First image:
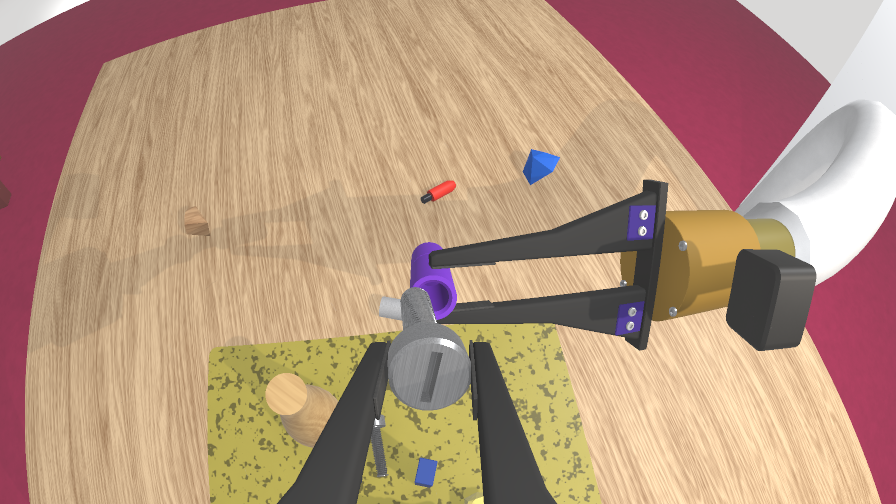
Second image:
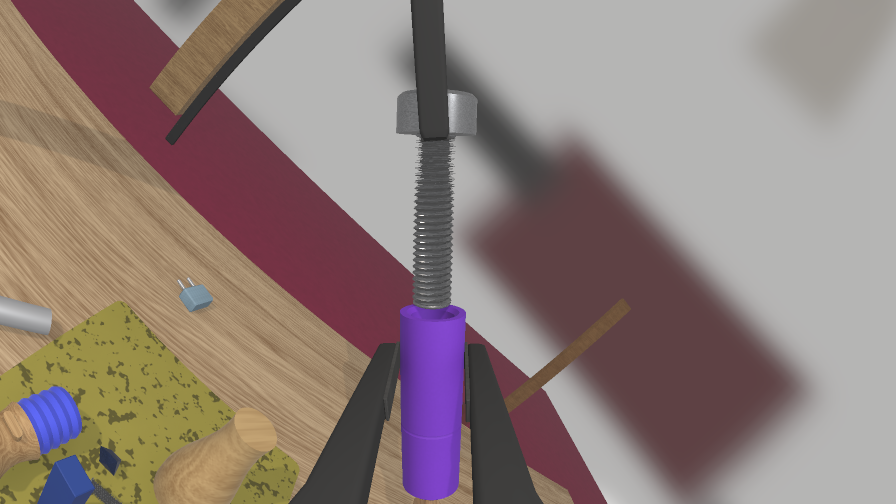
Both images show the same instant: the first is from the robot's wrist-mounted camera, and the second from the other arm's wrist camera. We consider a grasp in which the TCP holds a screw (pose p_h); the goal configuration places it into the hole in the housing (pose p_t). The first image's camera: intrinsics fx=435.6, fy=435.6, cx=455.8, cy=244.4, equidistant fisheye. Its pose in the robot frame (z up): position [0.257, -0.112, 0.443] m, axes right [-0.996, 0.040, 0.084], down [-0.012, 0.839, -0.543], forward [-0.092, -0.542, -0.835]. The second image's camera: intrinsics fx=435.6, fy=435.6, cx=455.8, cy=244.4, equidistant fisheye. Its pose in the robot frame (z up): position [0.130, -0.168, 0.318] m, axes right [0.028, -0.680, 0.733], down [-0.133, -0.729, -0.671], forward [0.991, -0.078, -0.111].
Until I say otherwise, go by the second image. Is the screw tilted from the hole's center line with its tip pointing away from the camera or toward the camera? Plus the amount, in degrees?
4 degrees away
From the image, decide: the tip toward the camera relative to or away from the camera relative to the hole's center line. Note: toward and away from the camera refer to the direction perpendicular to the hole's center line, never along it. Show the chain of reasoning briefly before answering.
The second image: tip at (431, 303), hole at (432, 311)
The first image: tip at (415, 300), hole at (433, 298)
Let g be the gap along the axis, d the offset away from the second image's camera, and s the offset to the right in the second image
s ≈ -0.4 mm
In the second image it looks 2.6 mm out along the axis: 0.96 g + 0.28 d = 2.6
In the first image it looks -7.3 mm across the axis (right is positive): -1.0 d + 0.04 s = -7.3
Solving: g = 0.6 mm, d = 7.3 mm
So: away
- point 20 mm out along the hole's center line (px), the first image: (435, 316)
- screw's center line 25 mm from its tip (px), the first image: (419, 324)
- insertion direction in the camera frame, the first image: [-0.09, -0.22, 0.97]
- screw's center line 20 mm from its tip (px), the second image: (433, 238)
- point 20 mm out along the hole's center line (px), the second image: (434, 242)
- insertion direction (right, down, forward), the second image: [-0.03, 0.99, 0.13]
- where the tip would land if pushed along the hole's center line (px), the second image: (431, 304)
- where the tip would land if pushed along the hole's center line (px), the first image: (415, 300)
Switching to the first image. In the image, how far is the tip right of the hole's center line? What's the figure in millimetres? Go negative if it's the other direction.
-7.3
